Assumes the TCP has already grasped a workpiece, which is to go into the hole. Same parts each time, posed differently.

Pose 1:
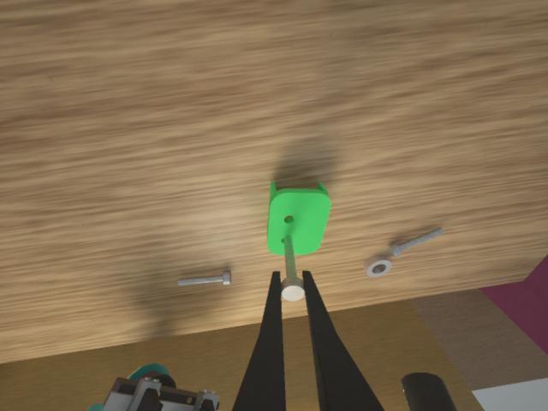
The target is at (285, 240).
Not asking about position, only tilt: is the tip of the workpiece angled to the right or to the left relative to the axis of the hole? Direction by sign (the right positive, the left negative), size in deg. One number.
5
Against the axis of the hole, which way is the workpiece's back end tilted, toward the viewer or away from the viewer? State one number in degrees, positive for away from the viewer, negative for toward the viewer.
-6

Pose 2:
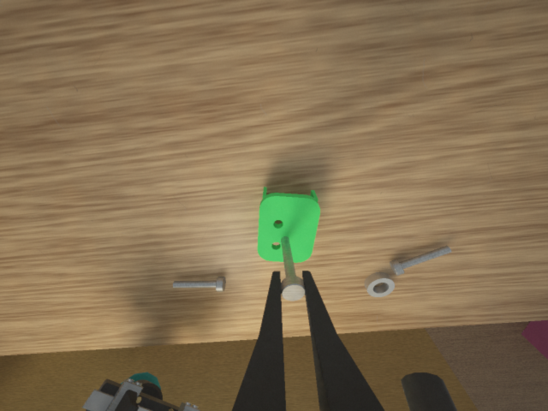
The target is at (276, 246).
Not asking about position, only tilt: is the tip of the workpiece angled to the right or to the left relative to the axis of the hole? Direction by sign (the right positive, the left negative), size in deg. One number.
-3
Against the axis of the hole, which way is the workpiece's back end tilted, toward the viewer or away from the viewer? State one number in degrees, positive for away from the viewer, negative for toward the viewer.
0

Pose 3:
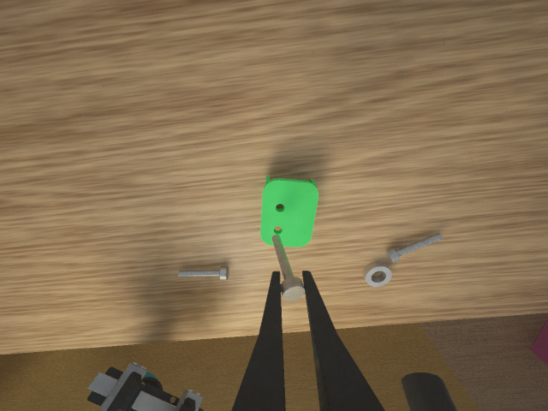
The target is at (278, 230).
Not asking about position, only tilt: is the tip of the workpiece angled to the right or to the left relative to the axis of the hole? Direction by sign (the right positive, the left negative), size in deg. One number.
-11
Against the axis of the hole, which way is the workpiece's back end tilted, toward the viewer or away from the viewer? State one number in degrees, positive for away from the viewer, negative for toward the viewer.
9
